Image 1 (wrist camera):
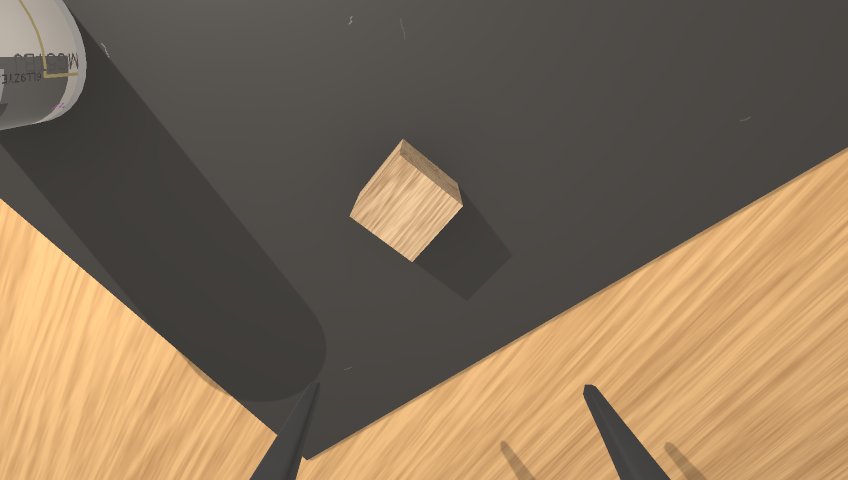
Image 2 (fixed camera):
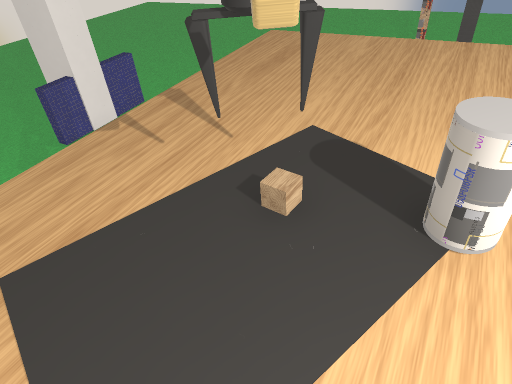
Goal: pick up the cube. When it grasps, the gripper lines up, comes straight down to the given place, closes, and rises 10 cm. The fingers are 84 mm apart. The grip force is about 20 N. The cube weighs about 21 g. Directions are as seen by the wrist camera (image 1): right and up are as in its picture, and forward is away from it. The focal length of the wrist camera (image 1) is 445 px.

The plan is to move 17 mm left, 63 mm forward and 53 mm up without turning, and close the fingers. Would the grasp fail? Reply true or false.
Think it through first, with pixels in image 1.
Open fingertips: [314, 226] and [496, 228]
Their height above the table: 12 mm
Way in: clear.
The fingers overlap it by 21 mm from their tips.
They meet a corner or a slope.
That's too steep for friction to hold.
Answer: true

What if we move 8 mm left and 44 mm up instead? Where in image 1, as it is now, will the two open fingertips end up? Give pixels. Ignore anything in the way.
[296, 250] and [559, 252]

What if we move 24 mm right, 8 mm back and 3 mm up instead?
[392, 388] and [673, 390]

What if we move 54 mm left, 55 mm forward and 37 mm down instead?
[226, 430] and [417, 431]

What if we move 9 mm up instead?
[320, 360] and [583, 362]

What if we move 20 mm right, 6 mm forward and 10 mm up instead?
[384, 350] and [636, 352]

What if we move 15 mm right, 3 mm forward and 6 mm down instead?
[369, 403] and [628, 405]

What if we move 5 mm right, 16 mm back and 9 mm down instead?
[324, 438] and [620, 440]

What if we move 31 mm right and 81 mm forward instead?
[419, 334] and [587, 335]
